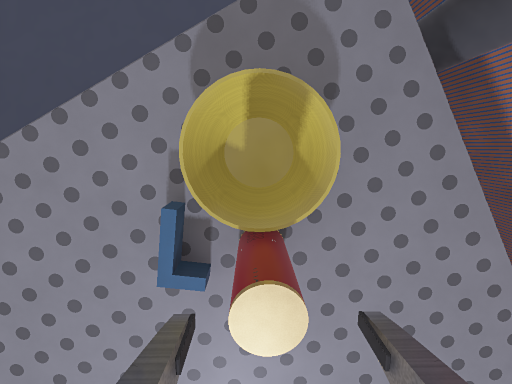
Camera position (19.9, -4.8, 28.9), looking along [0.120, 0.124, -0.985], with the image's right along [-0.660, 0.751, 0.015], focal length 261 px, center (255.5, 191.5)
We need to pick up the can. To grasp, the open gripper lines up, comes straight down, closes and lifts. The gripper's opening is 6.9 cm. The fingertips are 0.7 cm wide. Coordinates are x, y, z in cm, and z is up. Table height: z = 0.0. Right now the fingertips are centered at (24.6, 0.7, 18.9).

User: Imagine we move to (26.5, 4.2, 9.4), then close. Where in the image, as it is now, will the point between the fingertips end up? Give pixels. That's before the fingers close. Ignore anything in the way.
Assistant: (282, 282)

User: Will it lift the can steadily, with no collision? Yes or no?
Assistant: No
